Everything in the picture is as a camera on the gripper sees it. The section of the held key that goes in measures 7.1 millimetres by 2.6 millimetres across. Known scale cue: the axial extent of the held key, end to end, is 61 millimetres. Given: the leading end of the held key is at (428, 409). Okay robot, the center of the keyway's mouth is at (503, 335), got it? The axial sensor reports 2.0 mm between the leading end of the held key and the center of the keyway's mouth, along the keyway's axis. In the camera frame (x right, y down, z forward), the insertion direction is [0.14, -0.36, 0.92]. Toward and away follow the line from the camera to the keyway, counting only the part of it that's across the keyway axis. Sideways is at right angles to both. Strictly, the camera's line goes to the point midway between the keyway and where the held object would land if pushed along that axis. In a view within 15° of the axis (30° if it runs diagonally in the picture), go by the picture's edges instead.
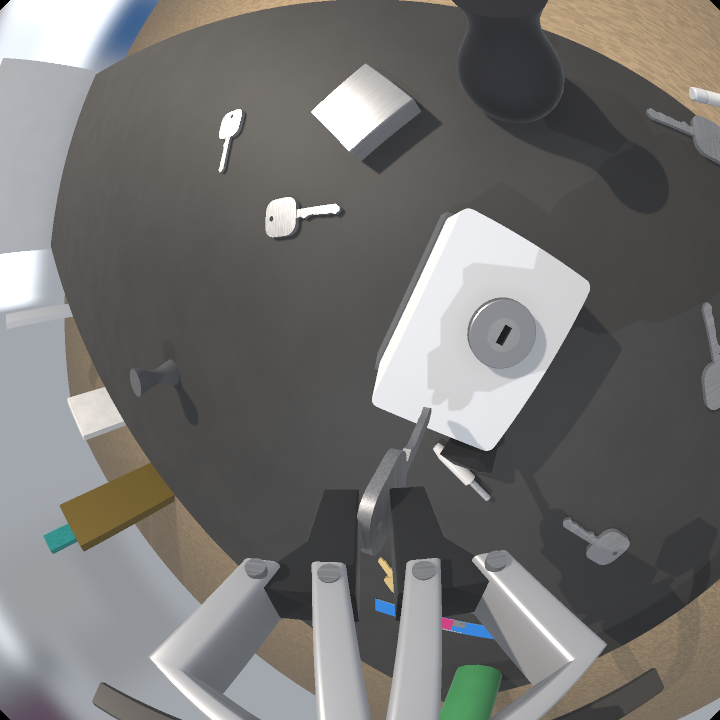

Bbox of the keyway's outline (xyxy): [495, 324, 512, 346]
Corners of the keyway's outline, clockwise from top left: (505, 324), (512, 328), (502, 346), (495, 342)
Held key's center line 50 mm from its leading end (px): (380, 511)
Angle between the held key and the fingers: 26°
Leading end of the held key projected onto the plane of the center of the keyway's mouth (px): (427, 407)
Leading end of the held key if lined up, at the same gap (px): (505, 337)
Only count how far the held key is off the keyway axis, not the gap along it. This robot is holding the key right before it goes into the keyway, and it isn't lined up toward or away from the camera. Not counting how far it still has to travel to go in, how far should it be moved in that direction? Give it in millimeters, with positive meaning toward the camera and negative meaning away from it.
+15.0 mm
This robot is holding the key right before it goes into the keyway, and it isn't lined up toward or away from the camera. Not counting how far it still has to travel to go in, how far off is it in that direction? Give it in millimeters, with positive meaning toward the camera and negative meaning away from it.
-15.0 mm
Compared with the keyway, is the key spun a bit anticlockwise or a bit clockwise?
anticlockwise
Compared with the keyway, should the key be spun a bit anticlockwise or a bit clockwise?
clockwise
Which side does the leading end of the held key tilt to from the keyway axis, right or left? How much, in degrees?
Right, 19°
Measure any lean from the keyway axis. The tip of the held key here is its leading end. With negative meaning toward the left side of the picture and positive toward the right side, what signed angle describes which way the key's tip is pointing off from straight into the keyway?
+19°
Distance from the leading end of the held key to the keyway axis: 40.9 mm
